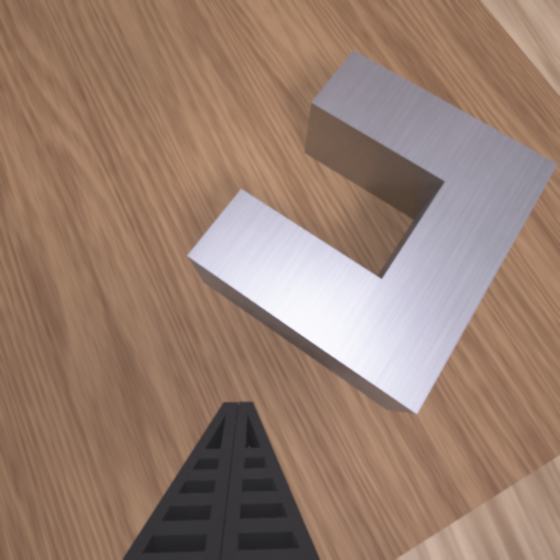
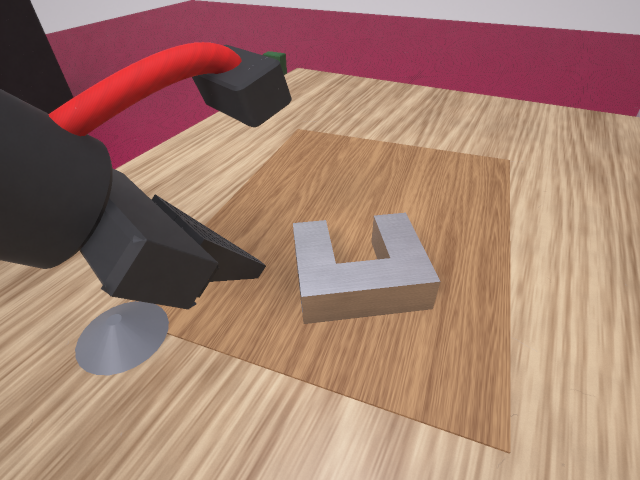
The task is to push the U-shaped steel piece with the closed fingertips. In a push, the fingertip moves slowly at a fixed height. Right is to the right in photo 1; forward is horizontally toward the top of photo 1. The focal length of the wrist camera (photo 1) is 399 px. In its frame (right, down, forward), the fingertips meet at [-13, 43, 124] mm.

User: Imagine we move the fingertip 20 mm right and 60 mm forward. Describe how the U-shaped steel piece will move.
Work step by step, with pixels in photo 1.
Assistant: The push goes from [239, 416] to [299, 238].
In photo 1, it goes mostly up.
The center of mass is at [382, 234]. Projected to the push's height, it's at [386, 228].
The push's line passes left of the center of mass.
Pushing up, left of the center of mass, turns it clockwise.
Answer: It slides, and turns clockwise by about 20° (seen from above).

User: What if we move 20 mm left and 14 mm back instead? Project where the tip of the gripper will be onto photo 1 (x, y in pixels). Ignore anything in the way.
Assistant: [171, 464]
